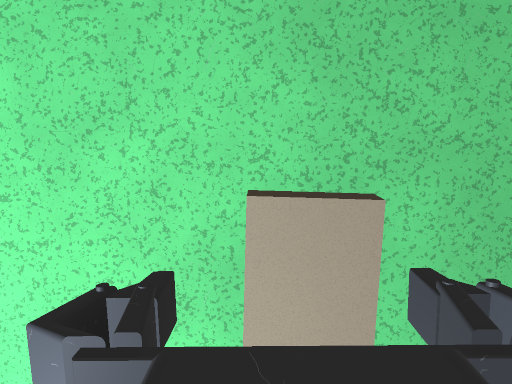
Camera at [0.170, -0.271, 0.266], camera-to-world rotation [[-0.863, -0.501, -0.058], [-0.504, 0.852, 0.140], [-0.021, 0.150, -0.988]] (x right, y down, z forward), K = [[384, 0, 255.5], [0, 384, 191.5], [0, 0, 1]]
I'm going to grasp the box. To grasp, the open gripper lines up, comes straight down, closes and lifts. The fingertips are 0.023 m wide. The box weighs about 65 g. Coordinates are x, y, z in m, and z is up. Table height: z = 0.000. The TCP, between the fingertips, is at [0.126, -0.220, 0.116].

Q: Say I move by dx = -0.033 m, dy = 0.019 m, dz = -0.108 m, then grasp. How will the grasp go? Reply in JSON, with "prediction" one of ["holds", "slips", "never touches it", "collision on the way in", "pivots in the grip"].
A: {"prediction": "holds"}

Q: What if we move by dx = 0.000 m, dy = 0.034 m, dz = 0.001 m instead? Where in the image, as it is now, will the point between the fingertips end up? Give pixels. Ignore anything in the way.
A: [249, 361]

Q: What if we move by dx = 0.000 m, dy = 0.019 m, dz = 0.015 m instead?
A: [267, 353]

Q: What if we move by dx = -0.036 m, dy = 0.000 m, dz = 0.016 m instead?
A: [375, 359]

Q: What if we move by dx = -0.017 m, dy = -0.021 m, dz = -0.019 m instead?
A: [345, 259]
